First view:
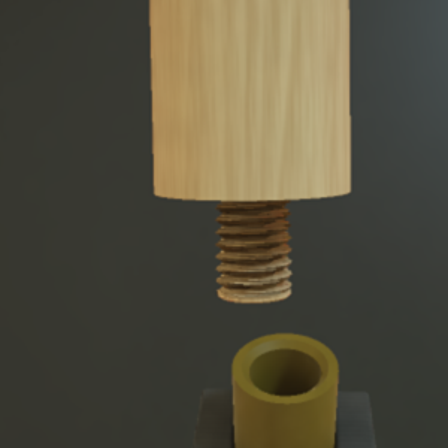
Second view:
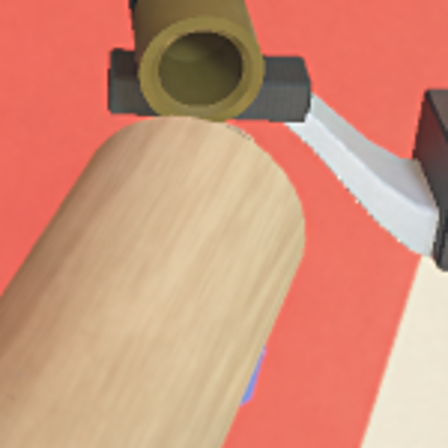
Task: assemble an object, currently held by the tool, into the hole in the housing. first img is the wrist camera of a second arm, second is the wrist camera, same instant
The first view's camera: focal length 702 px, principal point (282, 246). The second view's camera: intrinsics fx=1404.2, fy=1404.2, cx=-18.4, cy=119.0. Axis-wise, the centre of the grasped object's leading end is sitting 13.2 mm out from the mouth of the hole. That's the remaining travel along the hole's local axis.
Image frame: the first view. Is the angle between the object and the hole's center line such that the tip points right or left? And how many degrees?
1° right

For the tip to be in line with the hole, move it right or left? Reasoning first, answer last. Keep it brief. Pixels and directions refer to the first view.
Tip at (254, 294), hole at (285, 366)
Gap along the axis ≈ 13.2 mm
Pushed straight in, it lands at (255, 372)
Its miss has a component of 29.6 px left
Scale that way ≈ 7.03 px/mm
Offset = 29.6 / 7.03 = 4.2 mm
Answer: right

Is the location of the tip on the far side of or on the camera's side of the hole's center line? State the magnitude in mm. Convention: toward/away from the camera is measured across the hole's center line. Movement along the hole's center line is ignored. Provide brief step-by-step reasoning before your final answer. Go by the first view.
The first view: tip at (254, 294), hole at (285, 366)
The second view: tip at (222, 157), hole at (201, 73)
Let g be the gap along the axis, d the offset away from the first view's camera, and s the offset to the right in the first view
s ≈ -4.2 mm
In the first view it looks 9.2 mm out along the axis: 0.76 g + 0.65 d + 0.02 s = 9.2
In the second view it looks 0.1 mm across the axis (right is positive): -0.97 d + 0.25 s = 0.1
Solving: g = 13.2 mm, d = -1.2 mm
Answer: 1.2 mm to the camera's side

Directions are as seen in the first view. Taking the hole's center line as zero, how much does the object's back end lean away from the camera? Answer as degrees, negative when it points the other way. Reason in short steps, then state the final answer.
If it were straight, the object would be seen about 56° from end-on
It's seen about 77° from end-on
Its back end leans 77 - 56 = 21° away from the camera, so its tip points towards the camera
Answer: 21
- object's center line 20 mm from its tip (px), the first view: (252, 141)
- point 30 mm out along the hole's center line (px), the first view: (287, 174)
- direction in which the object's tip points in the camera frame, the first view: [0.01, 0.99, 0.16]
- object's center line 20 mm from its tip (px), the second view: (172, 249)
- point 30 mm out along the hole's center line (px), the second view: (231, 204)
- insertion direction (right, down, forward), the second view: [0.03, -0.49, 0.87]
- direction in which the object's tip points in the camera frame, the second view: [0.39, -0.46, 0.80]
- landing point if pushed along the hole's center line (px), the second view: (209, 103)

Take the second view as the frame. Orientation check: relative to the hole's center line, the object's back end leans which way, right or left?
left
